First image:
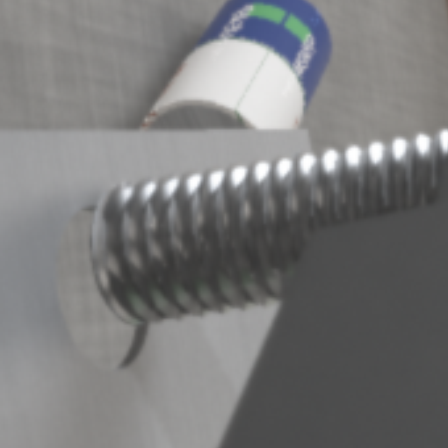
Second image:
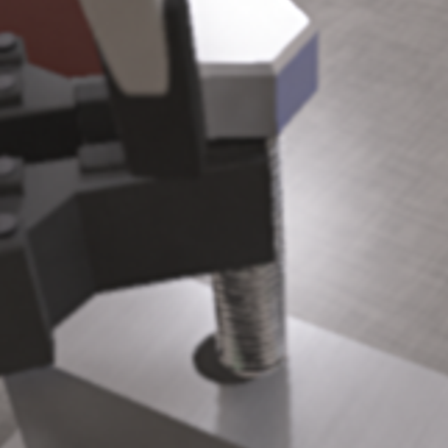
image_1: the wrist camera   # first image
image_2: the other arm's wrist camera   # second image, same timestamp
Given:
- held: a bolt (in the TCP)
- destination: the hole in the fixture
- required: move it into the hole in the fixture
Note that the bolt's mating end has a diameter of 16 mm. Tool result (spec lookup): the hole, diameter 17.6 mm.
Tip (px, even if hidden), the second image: [253, 351]
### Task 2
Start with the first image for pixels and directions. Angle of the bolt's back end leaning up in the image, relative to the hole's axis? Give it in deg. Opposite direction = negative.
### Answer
-3
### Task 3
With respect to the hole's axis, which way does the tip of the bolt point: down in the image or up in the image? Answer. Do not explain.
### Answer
Up
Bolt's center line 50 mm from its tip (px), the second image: [242, 181]
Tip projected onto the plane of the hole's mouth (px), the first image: [120, 255]
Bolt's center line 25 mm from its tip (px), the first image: [344, 220]
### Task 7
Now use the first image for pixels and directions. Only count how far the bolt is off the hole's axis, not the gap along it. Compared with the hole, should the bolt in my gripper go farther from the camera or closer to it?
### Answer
It should go closer to the camera.
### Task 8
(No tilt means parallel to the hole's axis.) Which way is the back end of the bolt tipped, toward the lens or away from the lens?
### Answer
Away from the lens
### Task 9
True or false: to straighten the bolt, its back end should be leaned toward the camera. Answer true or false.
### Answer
true
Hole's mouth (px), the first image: [105, 287]
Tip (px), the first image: [125, 254]
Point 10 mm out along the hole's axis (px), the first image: [192, 270]
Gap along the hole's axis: 0.6 mm
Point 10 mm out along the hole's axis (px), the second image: [228, 324]
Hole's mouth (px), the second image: [231, 356]
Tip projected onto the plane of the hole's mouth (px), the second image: [253, 353]
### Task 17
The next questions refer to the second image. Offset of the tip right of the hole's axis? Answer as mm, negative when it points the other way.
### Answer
5.0
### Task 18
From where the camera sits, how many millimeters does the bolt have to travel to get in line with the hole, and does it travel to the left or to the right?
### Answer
5.0 mm, to the left
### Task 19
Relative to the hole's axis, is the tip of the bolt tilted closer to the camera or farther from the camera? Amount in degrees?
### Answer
Farther, 4 degrees
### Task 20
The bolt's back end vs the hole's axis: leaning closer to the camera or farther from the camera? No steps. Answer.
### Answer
Closer
